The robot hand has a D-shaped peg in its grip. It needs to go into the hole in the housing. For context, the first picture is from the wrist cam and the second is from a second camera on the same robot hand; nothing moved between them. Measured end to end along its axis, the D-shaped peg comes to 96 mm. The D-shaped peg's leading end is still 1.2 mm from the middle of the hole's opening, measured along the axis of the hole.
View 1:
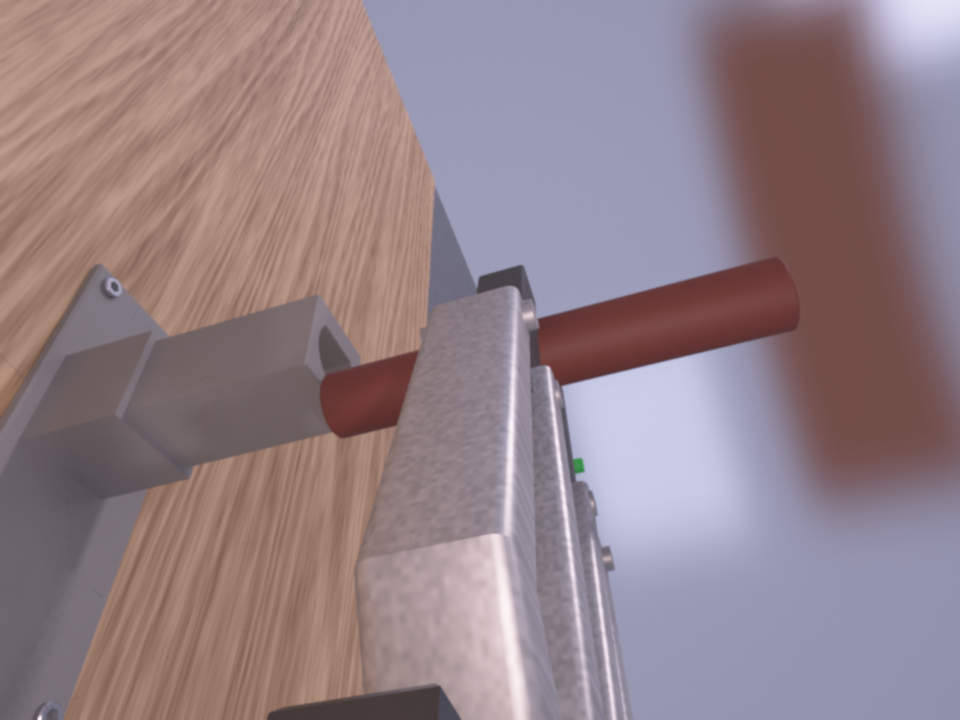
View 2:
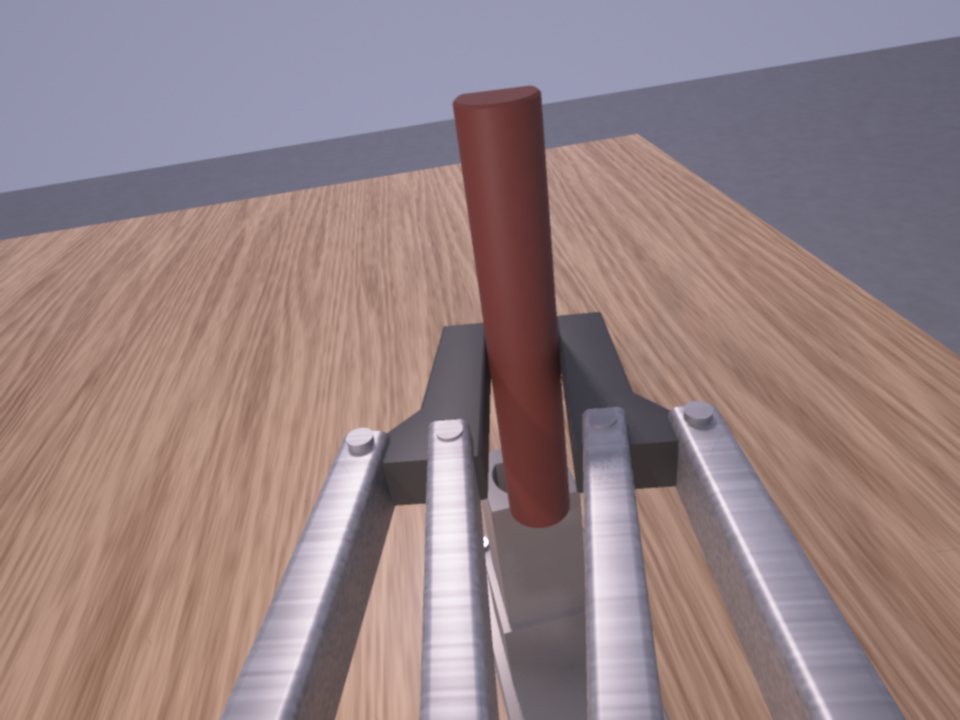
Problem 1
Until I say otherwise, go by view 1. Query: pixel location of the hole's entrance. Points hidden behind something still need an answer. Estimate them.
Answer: (336, 360)

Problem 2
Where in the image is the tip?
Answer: (335, 406)

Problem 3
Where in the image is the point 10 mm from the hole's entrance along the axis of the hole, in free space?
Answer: (375, 350)

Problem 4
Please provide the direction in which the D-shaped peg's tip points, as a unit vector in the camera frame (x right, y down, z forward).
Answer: [-0.95, 0.24, 0.19]

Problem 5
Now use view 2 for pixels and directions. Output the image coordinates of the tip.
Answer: (539, 506)

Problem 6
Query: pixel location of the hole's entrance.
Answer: (524, 471)

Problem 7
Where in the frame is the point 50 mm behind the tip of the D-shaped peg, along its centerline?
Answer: (521, 332)

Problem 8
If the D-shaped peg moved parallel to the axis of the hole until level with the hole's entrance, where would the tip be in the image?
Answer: (540, 509)

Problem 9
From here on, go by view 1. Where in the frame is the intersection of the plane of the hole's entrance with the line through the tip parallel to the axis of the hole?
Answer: (330, 407)

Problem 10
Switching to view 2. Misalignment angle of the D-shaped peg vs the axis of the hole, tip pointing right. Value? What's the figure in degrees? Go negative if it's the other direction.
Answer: 0

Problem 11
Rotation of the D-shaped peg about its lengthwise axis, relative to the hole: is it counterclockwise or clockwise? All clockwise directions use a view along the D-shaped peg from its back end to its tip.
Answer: Clockwise

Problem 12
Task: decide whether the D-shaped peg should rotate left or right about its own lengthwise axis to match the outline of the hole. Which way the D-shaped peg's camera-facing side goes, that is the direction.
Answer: Right

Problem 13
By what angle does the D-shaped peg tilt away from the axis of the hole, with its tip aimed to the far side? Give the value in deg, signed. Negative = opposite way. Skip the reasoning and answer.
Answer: 0

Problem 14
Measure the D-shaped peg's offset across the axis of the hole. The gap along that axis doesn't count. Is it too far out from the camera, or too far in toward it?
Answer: Too far in toward the camera, 14.0 mm.

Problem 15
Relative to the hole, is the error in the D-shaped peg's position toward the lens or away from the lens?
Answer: Toward the lens

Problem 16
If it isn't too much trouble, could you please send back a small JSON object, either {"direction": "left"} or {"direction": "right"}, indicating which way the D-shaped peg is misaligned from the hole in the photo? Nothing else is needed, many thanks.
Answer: {"direction": "right"}

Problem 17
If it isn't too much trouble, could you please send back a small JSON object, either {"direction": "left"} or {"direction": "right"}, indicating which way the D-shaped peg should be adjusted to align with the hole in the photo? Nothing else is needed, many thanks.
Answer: {"direction": "left"}

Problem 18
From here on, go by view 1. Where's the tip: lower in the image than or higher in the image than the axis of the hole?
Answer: Lower

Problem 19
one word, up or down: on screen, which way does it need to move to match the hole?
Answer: up
